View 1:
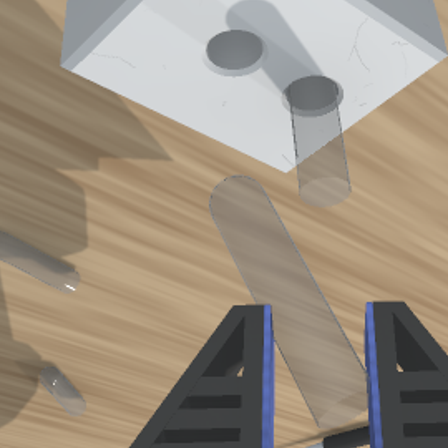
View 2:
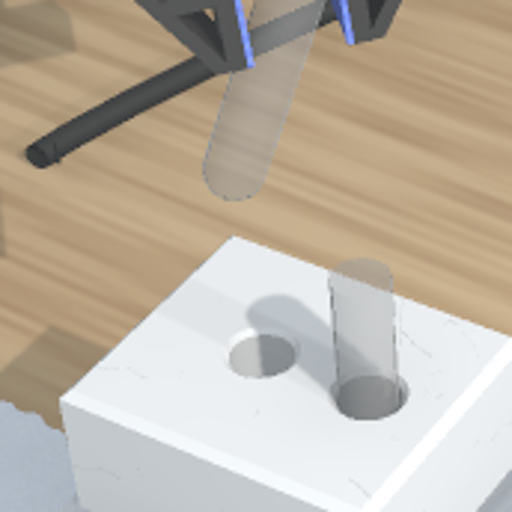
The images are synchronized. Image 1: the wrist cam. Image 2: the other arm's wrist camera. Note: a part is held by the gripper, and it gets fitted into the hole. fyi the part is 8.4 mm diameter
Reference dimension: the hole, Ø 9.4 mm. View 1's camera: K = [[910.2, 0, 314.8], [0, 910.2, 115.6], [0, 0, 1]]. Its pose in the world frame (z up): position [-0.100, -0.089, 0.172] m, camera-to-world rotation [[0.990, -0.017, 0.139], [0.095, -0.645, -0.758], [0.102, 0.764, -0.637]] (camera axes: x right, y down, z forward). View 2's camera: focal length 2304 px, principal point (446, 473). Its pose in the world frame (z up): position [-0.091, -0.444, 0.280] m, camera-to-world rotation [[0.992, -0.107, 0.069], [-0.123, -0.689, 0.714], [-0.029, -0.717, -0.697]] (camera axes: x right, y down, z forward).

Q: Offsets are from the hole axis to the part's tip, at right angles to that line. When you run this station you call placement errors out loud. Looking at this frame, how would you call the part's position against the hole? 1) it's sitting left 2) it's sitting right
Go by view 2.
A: 1
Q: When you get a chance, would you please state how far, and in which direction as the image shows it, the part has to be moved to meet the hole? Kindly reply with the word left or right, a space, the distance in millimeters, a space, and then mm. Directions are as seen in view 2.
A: right 2.4 mm
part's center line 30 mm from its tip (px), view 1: (320, 357)
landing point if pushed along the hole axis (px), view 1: (220, 48)
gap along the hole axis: 27.2 mm
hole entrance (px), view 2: (261, 352)
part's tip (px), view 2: (225, 194)
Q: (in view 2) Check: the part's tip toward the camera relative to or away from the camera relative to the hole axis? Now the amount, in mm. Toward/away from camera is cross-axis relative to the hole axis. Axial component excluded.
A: away, 1.3 mm
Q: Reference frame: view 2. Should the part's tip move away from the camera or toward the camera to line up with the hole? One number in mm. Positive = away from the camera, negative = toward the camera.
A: -1.3
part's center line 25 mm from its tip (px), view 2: (277, 37)
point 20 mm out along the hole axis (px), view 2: (249, 240)
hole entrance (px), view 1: (234, 53)
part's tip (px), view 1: (227, 183)
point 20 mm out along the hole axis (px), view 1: (240, 149)
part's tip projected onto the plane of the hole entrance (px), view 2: (244, 348)
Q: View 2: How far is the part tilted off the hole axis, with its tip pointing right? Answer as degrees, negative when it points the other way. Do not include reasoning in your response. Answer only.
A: -21
